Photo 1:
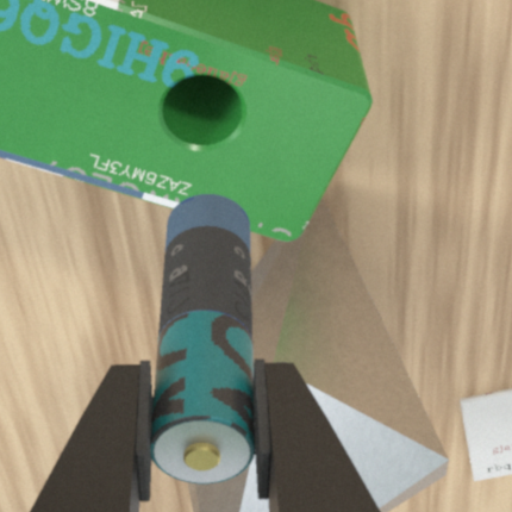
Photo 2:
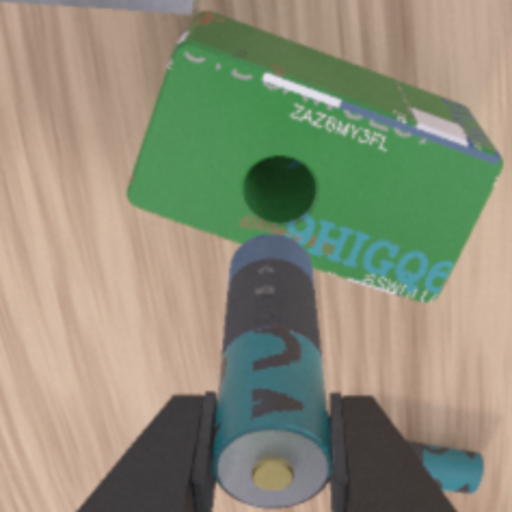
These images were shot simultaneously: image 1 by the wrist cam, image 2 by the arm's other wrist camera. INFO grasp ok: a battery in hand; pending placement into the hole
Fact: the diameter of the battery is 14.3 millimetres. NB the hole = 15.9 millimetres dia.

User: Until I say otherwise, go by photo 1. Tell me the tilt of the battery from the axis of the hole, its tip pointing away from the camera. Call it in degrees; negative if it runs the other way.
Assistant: 0
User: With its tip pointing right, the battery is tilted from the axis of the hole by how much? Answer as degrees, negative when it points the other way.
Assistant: 2
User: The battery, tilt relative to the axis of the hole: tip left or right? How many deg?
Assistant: Right, 2°
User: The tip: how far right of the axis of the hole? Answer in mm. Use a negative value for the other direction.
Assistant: 1
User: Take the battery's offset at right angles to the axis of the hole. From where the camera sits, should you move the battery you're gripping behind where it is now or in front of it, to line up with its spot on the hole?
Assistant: In front
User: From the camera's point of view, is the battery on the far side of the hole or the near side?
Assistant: The far side
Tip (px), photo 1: (208, 226)
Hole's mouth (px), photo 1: (202, 113)
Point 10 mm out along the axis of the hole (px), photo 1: (202, 140)
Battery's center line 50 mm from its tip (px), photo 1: (202, 453)
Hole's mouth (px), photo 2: (279, 191)
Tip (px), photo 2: (271, 269)
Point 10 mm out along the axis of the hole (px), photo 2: (278, 211)
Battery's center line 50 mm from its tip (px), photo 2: (272, 470)
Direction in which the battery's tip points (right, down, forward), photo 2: [-0.03, -0.26, 0.97]
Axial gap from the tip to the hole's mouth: 36 mm
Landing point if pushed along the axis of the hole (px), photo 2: (275, 188)
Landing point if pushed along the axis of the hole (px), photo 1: (206, 116)
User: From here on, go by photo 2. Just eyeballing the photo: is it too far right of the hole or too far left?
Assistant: It's too far left.
